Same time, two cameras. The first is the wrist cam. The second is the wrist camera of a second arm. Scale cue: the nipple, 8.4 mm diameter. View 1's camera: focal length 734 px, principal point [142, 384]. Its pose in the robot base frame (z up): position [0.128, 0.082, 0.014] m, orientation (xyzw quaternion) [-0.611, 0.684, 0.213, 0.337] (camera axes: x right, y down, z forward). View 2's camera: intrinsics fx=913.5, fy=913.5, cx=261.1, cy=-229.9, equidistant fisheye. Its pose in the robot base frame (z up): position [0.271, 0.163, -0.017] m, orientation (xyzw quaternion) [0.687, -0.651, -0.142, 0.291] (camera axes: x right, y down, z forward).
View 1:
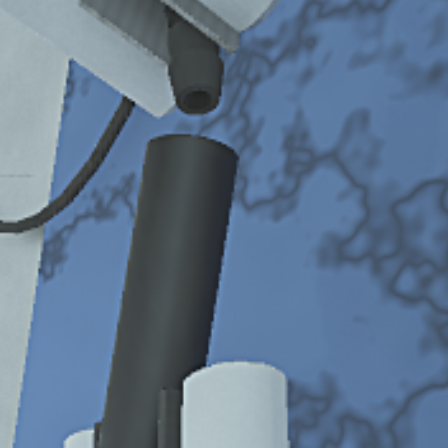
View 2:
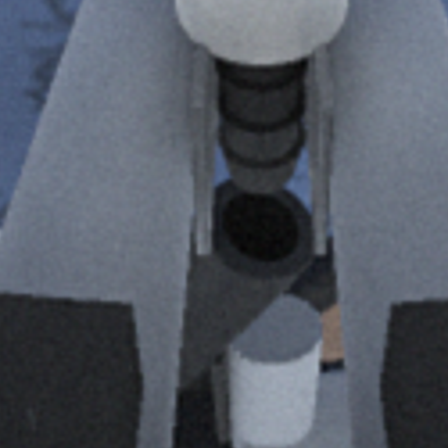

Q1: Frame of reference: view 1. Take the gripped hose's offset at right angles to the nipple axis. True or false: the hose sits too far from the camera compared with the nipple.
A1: False
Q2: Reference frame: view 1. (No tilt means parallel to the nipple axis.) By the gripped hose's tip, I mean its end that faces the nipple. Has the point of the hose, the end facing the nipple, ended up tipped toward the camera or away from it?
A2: Toward the camera
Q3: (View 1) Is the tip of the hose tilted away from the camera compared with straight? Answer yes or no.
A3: no
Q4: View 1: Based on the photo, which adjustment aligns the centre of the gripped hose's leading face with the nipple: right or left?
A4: right
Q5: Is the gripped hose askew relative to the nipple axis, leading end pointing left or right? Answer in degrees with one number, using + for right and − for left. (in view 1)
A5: 12
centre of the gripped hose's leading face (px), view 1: [192, 151]
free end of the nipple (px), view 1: [197, 100]
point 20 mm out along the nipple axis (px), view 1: [205, 218]
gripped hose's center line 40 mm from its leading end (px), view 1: [148, 428]
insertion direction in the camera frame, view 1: [-0.03, -0.94, 0.33]
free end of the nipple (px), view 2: [261, 166]
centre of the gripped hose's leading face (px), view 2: [261, 226]
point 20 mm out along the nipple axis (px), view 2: [261, 258]
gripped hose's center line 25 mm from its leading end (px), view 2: [189, 311]
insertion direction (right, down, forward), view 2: [0.00, -0.85, -0.52]
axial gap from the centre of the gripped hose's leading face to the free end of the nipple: 9.5 mm
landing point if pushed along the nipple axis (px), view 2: [261, 179]
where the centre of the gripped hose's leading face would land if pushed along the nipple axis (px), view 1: [189, 97]
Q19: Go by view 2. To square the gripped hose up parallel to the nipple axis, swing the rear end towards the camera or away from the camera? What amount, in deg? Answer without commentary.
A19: towards, 1 degree
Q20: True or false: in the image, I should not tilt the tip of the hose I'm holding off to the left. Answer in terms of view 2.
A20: False
